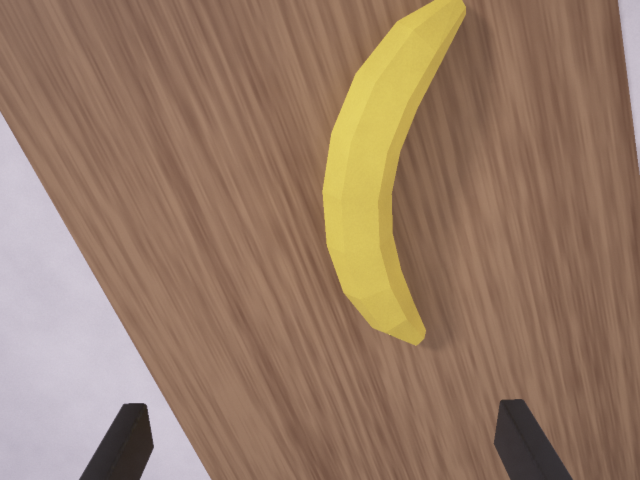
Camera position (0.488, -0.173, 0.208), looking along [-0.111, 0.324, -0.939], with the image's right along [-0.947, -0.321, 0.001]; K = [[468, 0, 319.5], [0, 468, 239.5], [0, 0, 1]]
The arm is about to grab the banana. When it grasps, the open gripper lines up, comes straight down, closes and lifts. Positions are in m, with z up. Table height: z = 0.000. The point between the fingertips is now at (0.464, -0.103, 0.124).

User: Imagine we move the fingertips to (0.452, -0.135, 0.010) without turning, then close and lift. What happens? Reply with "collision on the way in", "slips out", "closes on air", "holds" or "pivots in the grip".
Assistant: holds
